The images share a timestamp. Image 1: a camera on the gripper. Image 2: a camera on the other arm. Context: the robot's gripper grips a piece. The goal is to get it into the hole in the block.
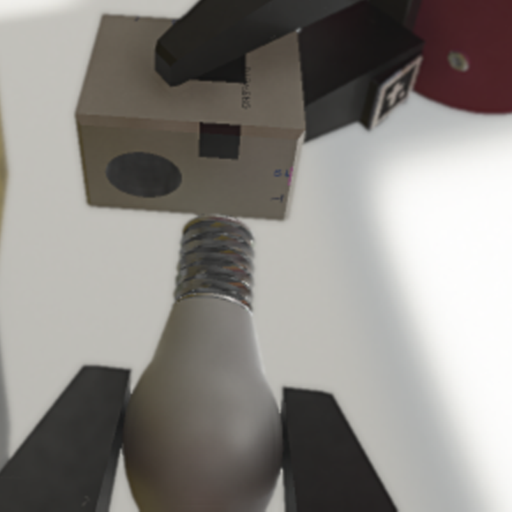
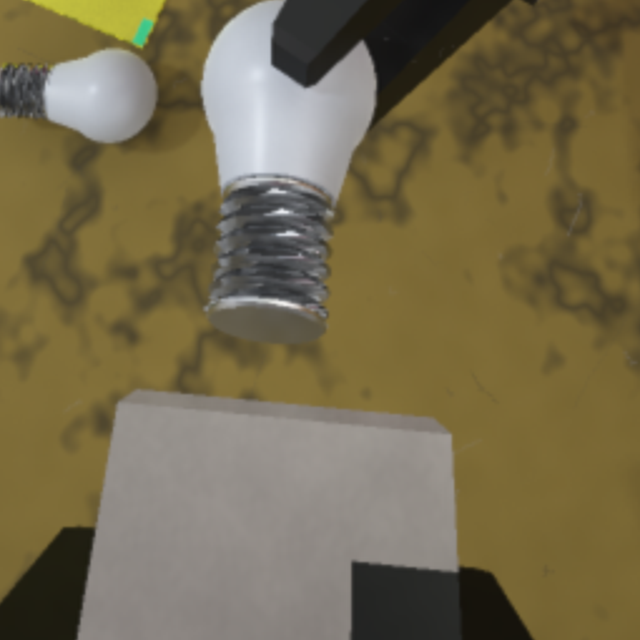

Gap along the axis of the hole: 8.0 mm
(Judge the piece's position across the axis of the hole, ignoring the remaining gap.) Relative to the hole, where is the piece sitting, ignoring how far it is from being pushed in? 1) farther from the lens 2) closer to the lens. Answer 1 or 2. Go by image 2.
2
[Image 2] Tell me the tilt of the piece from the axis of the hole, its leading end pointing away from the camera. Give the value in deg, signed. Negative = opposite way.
-2
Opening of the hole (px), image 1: (143, 175)
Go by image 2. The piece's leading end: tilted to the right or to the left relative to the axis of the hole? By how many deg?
Left, 1°
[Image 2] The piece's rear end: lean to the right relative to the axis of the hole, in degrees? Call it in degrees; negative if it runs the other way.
+1
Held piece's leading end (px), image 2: (265, 326)
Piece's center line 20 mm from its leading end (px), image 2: (285, 125)
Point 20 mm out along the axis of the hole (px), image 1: (123, 309)
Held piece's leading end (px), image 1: (218, 233)
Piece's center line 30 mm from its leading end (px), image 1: (198, 492)
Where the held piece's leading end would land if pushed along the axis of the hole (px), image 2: (257, 427)
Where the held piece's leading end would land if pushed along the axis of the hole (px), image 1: (220, 185)
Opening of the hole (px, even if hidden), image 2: (272, 451)
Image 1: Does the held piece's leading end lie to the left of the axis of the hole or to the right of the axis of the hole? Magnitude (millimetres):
Right, 13.0 mm
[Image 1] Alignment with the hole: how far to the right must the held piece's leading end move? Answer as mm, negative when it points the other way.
-13.0
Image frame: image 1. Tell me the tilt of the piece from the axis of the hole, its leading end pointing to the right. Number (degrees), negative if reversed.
+2
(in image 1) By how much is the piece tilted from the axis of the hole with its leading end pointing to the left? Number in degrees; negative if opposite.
-2
